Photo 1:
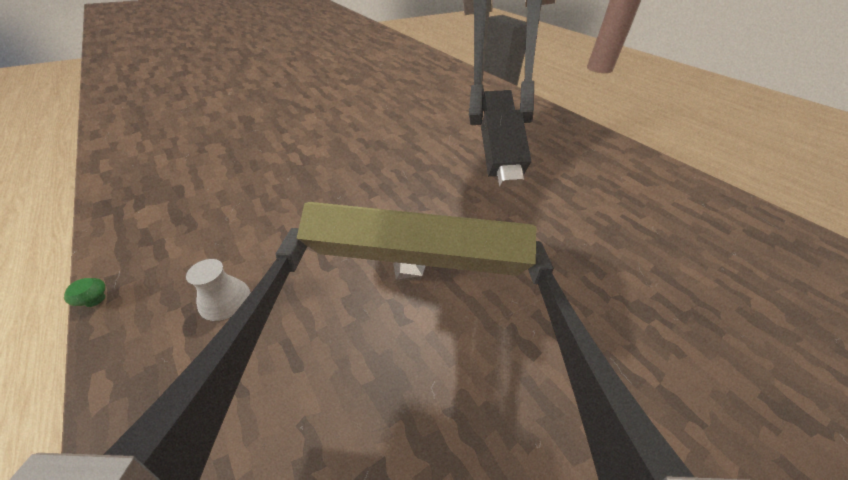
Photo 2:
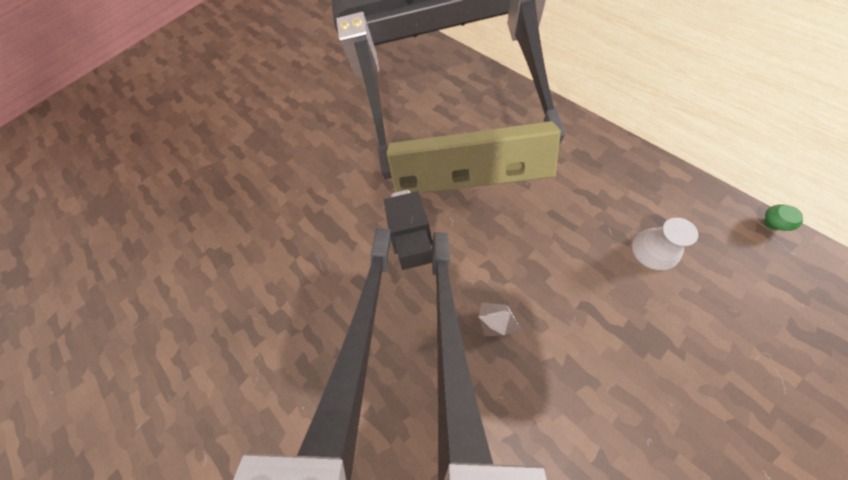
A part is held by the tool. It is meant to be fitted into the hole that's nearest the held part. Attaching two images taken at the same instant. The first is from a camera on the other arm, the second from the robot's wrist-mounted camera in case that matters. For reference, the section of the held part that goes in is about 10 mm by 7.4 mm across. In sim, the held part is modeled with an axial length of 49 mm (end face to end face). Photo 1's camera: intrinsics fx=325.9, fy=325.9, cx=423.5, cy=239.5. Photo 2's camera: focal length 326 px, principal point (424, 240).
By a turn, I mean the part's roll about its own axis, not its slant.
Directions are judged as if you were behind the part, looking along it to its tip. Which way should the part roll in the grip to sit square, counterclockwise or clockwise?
clockwise
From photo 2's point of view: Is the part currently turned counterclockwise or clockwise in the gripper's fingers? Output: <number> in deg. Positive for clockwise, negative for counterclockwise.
-14
